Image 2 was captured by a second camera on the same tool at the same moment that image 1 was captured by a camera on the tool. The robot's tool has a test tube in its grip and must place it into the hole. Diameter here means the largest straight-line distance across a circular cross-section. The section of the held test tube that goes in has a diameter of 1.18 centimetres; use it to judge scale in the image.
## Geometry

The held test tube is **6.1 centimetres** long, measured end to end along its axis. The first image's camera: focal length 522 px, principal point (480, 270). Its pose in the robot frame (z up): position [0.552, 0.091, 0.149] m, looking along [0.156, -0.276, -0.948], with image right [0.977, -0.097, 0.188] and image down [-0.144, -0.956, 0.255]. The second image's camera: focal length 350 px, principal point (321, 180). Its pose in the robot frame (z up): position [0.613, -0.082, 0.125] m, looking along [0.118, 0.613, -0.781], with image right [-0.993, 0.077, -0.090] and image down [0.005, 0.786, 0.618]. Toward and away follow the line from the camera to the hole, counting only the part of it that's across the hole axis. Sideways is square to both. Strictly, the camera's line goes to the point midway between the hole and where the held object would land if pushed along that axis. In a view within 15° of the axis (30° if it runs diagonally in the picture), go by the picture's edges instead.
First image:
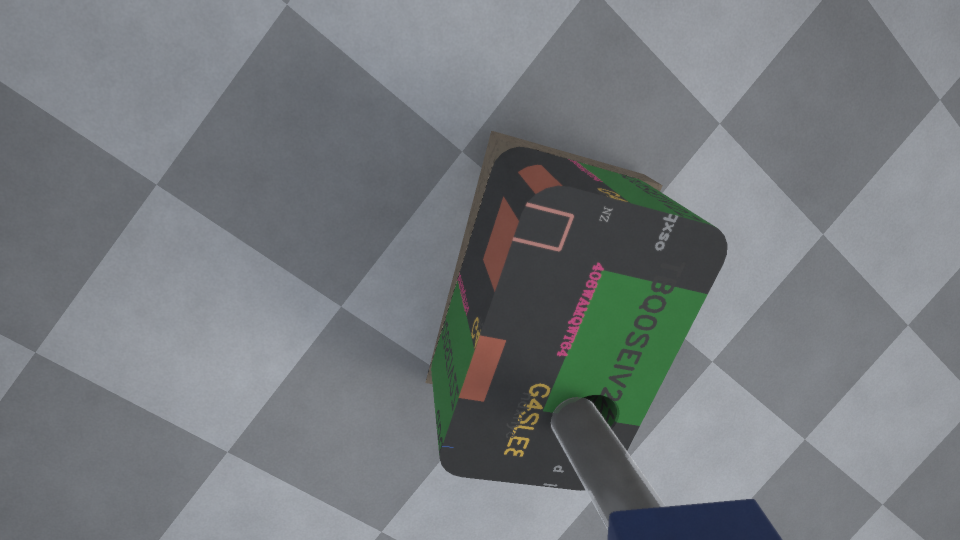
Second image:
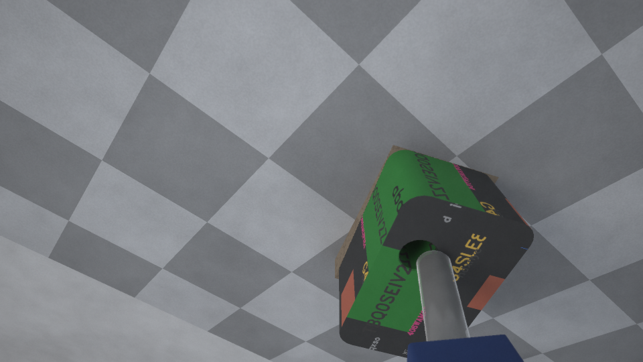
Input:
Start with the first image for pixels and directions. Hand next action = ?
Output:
Tilt the test tube's rear end 6.0° left, pivoting on its tip. Shift the test tube 0.41 cm right and 0.40 cm away from the camera. Then push it straight in.
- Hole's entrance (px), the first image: (591, 417)
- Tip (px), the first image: (572, 415)
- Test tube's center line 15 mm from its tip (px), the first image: (599, 458)
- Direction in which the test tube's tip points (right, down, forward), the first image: [-0.24, -0.38, 0.89]
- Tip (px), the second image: (433, 261)
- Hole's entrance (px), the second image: (418, 255)
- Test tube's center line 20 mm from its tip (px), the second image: (441, 307)
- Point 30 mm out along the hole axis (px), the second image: (440, 326)
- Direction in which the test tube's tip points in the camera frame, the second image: [0.14, -0.50, 0.85]
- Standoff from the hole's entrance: 0.07 cm
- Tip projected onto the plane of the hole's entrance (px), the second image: (432, 260)
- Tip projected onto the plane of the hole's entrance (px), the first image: (571, 413)

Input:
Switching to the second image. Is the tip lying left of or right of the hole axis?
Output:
Right

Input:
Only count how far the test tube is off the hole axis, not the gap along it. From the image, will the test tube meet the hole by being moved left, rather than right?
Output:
Yes
